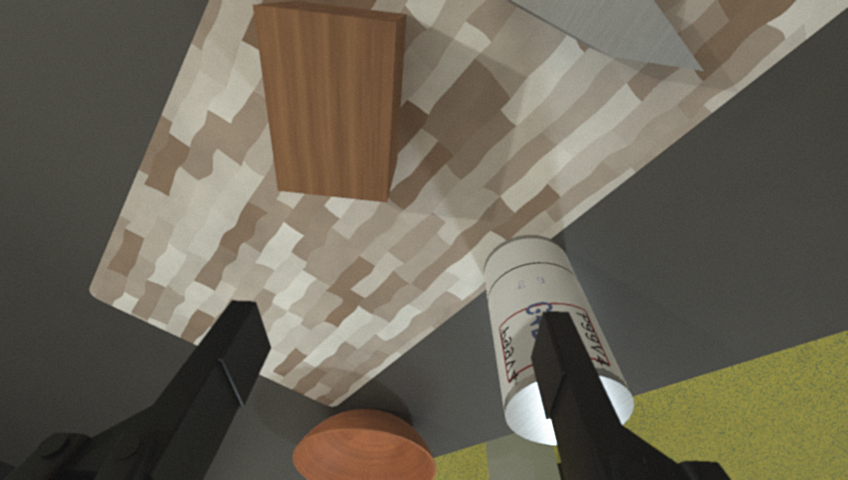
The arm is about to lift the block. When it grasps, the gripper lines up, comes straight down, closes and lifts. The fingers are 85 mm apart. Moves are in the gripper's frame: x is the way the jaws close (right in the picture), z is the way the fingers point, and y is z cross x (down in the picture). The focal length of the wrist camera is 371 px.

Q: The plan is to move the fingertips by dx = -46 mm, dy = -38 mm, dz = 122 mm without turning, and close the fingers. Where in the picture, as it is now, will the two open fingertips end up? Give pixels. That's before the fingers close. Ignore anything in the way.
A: [253, 100] and [412, 103]

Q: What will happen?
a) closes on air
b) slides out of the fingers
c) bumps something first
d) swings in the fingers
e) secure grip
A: e
